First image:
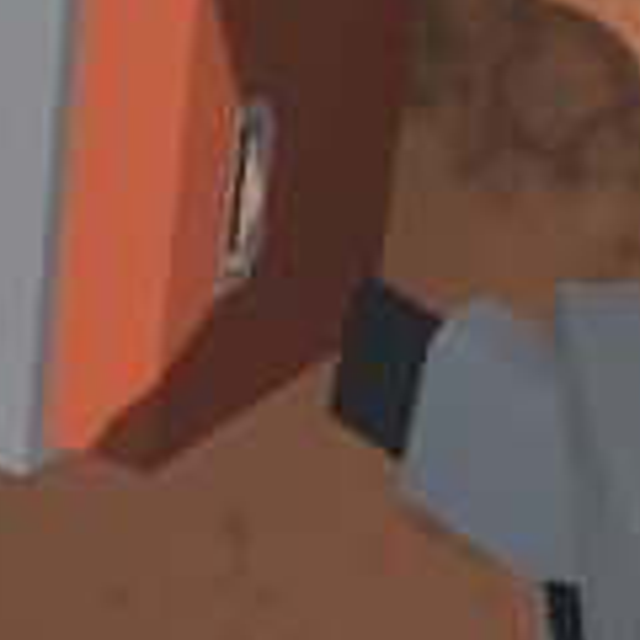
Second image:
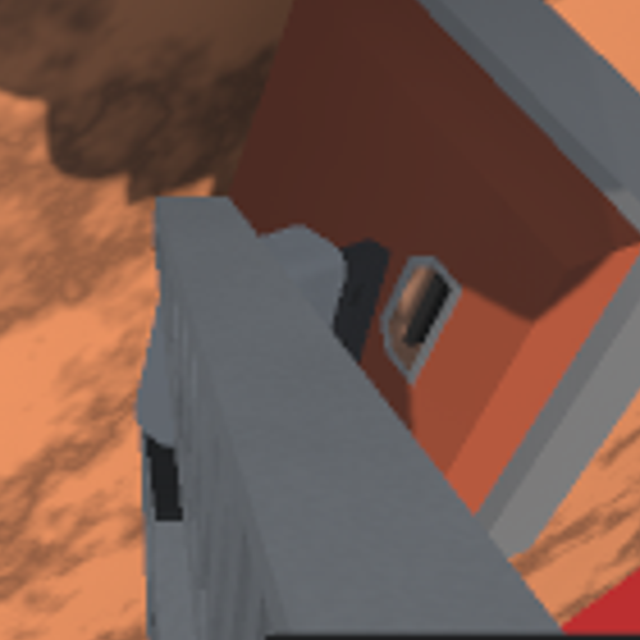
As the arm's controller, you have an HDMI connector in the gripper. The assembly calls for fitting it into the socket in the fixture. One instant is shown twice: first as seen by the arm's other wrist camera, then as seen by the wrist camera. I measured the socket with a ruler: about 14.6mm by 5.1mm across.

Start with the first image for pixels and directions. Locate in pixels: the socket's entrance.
[247, 195]

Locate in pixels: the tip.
[353, 340]

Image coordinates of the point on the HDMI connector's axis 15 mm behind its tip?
[498, 432]

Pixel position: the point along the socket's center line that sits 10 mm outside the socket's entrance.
[350, 222]

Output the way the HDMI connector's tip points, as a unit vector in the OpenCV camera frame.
[-0.78, -0.44, 0.45]

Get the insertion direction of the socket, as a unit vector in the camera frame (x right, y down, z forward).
[-0.89, -0.21, 0.39]

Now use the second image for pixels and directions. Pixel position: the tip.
[358, 300]

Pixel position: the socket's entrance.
[415, 313]

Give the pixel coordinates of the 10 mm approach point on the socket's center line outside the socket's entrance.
[341, 339]

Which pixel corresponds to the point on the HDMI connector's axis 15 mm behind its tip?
[258, 337]

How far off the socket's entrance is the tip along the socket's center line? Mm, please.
12 mm

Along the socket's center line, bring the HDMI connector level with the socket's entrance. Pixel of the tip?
[453, 267]

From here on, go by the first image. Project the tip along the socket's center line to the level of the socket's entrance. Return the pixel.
[227, 303]

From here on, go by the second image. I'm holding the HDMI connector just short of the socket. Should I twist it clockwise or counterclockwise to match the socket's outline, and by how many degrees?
Clockwise, 16 degrees.

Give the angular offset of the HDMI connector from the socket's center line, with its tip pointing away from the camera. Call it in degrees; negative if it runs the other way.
15

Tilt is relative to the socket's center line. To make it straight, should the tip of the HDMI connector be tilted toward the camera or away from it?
The tip should be tilted 15° toward the camera.

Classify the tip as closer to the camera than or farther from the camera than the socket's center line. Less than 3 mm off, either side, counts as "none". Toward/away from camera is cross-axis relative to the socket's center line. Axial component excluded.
closer

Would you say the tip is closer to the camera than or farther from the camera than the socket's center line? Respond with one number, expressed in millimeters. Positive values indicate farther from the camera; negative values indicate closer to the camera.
-9

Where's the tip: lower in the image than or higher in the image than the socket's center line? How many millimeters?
3 mm higher

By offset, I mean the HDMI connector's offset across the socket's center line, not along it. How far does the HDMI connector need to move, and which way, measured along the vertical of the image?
3 mm toward the bottom

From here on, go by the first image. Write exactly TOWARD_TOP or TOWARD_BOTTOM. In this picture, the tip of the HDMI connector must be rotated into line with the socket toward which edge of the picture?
TOWARD_BOTTOM

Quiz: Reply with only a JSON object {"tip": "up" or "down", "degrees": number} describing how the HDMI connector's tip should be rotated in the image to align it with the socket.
{"tip": "down", "degrees": 15}
